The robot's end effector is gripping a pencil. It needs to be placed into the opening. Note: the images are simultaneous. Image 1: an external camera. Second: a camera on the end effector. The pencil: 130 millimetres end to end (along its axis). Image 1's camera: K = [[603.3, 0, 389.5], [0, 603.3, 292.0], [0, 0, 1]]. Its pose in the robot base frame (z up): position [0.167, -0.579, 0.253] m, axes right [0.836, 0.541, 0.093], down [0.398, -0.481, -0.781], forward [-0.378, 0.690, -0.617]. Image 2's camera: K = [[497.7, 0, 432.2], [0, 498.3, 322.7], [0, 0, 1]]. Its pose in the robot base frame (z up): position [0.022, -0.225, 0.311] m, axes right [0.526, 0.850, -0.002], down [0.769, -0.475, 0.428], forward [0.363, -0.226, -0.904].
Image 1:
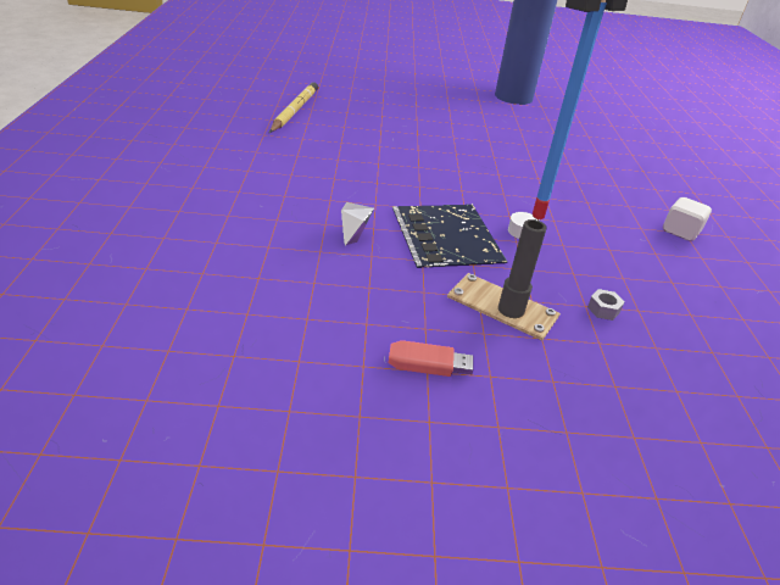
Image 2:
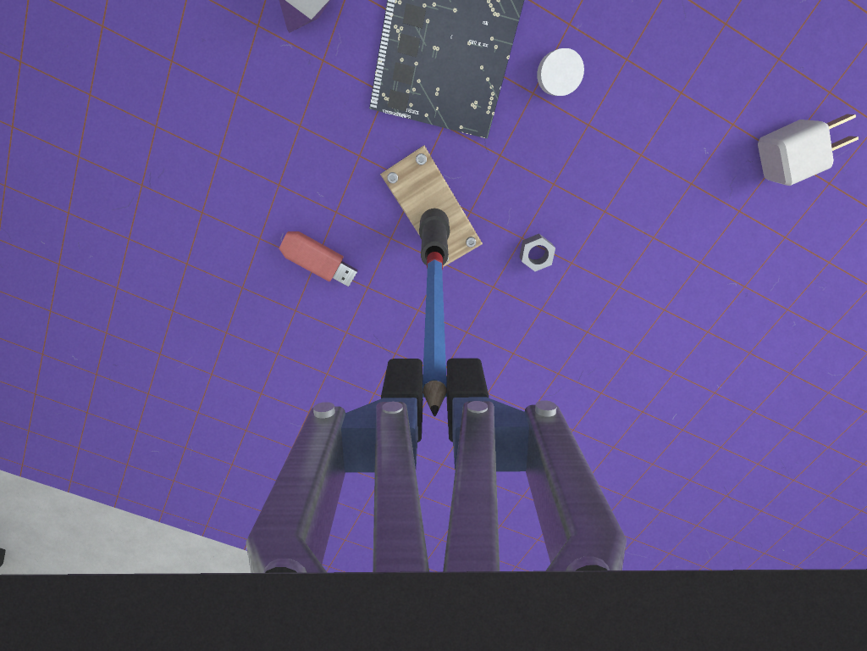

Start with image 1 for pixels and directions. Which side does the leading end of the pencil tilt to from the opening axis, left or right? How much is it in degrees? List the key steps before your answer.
Leading end at (537, 217)
50 mm back along its center line: (560, 137)
If it were straight, that would be at (560, 137)
The difference has a component of 0.3 px left
At about 1.89 px/mm, that's 0.3 / 1.89 = 0.2 mm
Its tail end leans asin(0.2 / 50) = 0° that way
Final answer: 0 degrees
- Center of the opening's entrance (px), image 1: (535, 225)
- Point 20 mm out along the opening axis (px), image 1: (543, 195)
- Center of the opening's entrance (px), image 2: (434, 255)
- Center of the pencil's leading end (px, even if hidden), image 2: (434, 258)
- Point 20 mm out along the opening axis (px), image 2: (434, 268)
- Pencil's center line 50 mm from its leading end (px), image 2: (434, 297)
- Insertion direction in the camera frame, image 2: [0.00, -0.43, 0.90]
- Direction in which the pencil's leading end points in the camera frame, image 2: [0.00, -0.43, 0.90]
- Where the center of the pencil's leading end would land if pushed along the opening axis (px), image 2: (434, 255)
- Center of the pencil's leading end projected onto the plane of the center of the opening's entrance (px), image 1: (535, 225)
